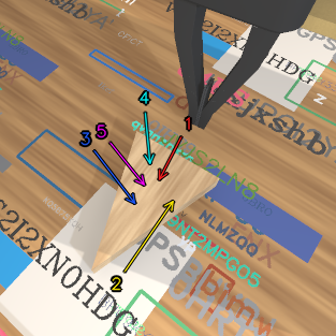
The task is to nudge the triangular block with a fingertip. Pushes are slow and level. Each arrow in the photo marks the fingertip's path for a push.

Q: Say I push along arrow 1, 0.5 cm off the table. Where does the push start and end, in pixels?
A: From (181, 137) to (159, 179)

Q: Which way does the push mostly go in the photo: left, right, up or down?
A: down

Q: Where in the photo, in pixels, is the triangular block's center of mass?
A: (151, 192)

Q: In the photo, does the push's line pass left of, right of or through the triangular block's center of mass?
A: Through it

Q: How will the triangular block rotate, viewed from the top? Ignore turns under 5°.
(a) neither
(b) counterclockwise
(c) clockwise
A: a
